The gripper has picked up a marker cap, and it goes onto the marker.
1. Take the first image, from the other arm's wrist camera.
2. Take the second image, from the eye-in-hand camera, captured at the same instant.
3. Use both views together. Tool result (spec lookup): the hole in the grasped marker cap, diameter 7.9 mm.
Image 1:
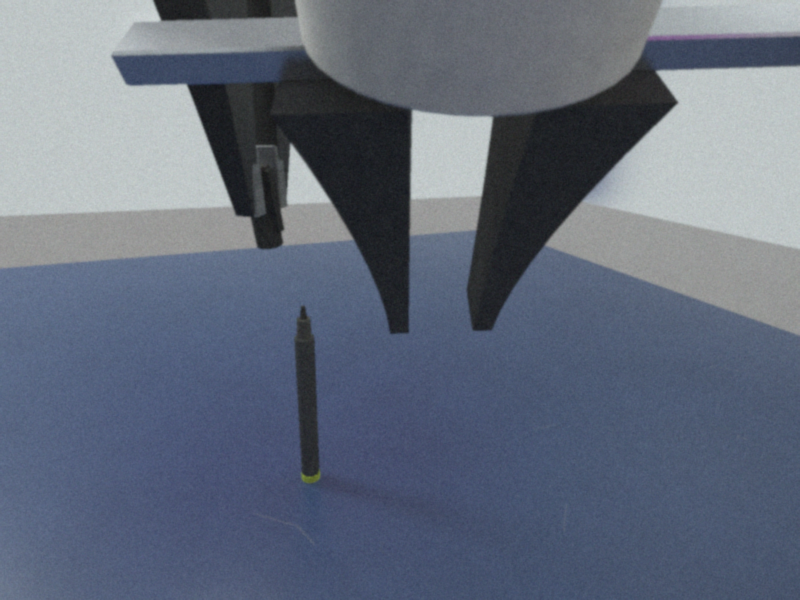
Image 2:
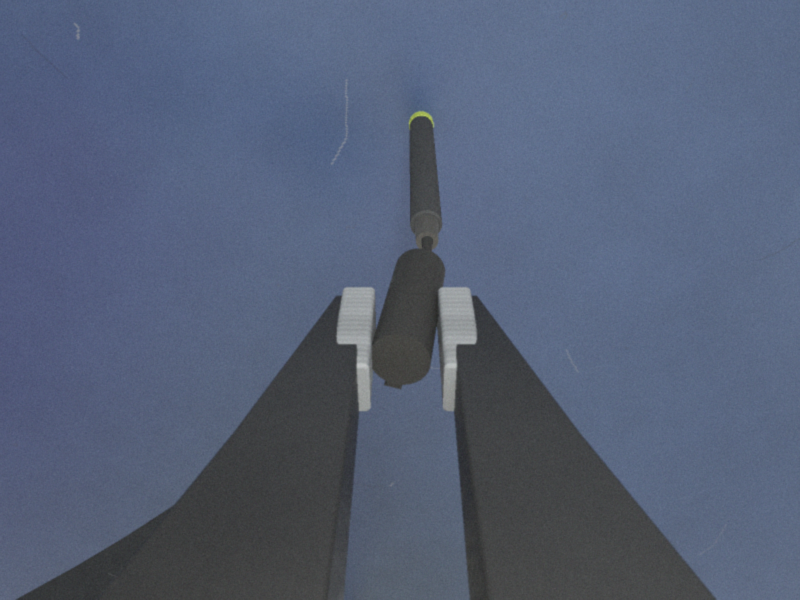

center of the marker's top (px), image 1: [302, 306]
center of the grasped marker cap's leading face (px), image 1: [270, 244]
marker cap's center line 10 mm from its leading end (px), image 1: [265, 222]
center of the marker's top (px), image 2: [427, 252]
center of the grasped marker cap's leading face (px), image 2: [420, 270]
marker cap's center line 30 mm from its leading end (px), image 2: [402, 348]
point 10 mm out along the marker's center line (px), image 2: [428, 272]
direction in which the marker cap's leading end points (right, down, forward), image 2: [0.13, -0.52, 0.84]
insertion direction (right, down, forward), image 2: [0.00, -0.58, 0.81]
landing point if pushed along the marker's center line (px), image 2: [418, 211]
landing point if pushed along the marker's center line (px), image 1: [274, 305]
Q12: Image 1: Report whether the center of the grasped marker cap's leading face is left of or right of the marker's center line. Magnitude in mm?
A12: left, 13 mm
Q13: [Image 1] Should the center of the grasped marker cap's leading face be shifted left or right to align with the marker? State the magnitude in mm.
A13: right, 13 mm
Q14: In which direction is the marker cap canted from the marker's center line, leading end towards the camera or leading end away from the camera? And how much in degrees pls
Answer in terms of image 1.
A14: away, 5.0 deg
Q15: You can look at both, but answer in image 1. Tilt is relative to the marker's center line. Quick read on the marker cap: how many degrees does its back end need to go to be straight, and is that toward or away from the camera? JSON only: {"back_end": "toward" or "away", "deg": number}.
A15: {"back_end": "away", "deg": 5.0}
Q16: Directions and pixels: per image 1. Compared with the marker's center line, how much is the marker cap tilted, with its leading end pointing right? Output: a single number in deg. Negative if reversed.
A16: 6.6
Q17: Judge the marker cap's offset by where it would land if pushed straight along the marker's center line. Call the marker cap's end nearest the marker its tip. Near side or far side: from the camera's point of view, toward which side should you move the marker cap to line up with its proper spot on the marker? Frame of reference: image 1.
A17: Near side
